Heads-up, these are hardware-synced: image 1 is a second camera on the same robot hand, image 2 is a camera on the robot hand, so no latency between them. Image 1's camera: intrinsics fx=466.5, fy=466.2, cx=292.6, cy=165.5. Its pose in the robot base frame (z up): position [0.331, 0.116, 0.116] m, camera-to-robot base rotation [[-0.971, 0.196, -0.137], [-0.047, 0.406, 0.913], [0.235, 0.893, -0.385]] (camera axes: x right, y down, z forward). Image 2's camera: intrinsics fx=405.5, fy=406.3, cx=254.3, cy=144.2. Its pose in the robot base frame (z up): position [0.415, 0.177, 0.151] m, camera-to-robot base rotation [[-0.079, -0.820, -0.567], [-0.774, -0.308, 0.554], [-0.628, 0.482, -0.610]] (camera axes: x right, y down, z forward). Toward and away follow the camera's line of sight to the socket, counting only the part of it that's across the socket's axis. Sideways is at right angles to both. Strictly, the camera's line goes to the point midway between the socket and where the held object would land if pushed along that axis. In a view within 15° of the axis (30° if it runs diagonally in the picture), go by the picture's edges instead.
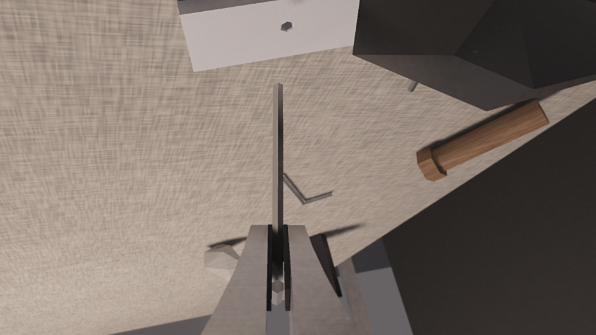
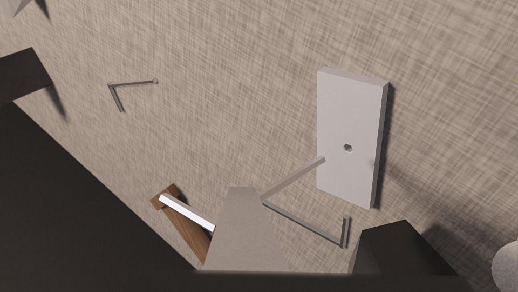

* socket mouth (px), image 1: x=287, y=26
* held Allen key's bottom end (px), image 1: x=278, y=85
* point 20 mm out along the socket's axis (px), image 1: x=300, y=72
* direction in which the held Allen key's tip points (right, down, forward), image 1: [-0.01, -0.91, 0.40]
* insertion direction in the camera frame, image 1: [-0.23, -0.89, 0.38]
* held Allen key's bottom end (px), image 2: x=322, y=159
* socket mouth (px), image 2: x=348, y=148
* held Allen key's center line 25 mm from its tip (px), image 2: x=289, y=179
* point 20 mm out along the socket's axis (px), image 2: x=326, y=170
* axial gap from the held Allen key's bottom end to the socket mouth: 24 mm
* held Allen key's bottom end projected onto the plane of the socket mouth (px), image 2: x=349, y=133
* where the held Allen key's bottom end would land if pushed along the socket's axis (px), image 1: x=263, y=30
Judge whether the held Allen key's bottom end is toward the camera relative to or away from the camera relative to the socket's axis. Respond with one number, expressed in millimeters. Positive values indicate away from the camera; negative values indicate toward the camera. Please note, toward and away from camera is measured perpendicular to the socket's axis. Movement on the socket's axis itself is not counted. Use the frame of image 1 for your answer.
-2
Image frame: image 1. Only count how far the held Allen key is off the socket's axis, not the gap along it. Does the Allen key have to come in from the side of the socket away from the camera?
No
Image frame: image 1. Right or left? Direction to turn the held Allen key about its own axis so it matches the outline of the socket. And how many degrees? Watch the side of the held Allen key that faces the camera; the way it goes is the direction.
Unclear from this view: probably between 4.0 deg left and 28.0 deg right. A closer look or another angle would help.
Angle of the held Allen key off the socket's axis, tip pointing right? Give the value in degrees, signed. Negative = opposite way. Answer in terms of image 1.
12.7
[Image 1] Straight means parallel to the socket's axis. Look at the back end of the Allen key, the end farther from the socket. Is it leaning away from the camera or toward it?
Toward it
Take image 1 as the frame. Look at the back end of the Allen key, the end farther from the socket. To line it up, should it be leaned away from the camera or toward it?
Away
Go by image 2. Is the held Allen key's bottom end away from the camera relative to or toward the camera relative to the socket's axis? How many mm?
7 mm toward
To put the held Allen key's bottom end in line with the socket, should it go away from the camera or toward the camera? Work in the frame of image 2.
away
